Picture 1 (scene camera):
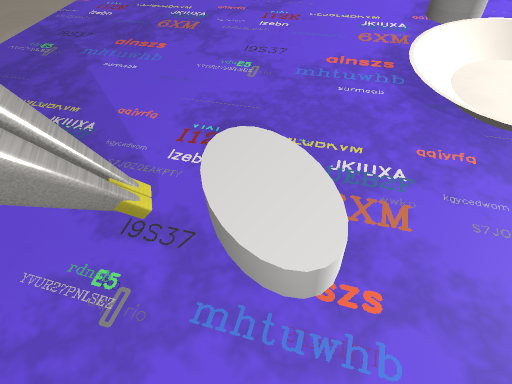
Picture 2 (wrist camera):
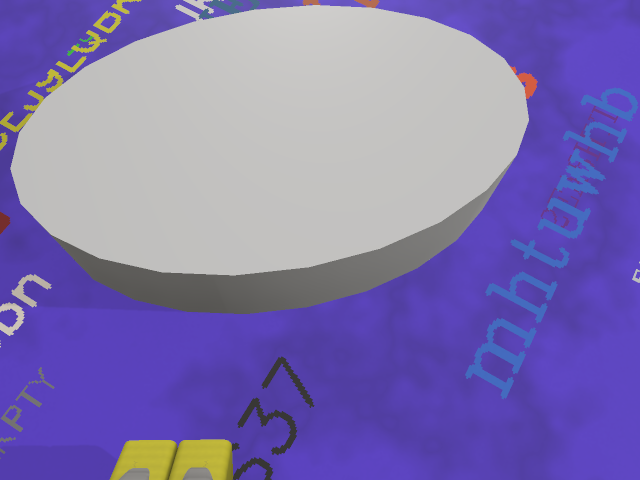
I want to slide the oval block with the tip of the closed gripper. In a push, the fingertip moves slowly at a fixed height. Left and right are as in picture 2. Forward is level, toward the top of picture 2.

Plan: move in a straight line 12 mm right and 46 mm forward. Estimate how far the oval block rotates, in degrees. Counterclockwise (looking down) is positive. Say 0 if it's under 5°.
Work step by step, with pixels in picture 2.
The push goes from [179, 460] to [256, 229].
In picture 2, it goes mostly up.
The center of mass is at [280, 158].
The push's line passes through the center of mass.
Pushing up, through the center of mass, slides it with almost no turn.
Answer: 0
